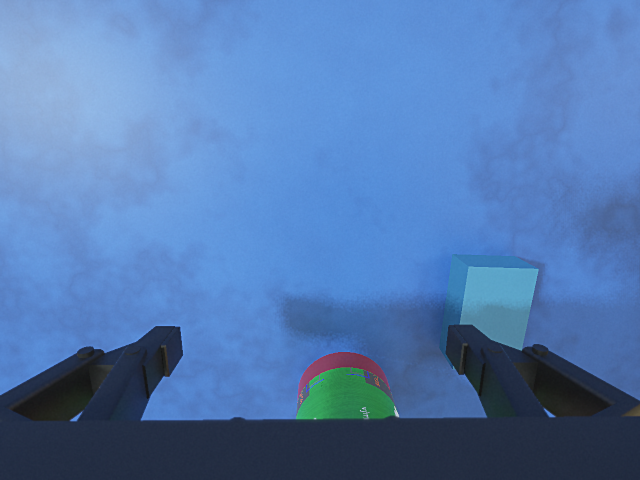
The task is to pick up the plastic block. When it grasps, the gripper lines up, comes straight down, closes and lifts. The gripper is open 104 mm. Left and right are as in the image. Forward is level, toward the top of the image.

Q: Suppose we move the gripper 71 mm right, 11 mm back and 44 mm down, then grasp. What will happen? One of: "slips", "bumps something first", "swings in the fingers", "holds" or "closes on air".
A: holds

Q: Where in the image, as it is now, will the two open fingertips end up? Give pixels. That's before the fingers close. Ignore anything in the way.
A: [351, 313] and [547, 312]

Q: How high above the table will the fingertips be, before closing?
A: 12 mm

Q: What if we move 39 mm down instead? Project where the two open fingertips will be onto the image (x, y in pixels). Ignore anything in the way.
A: [211, 298] and [418, 298]
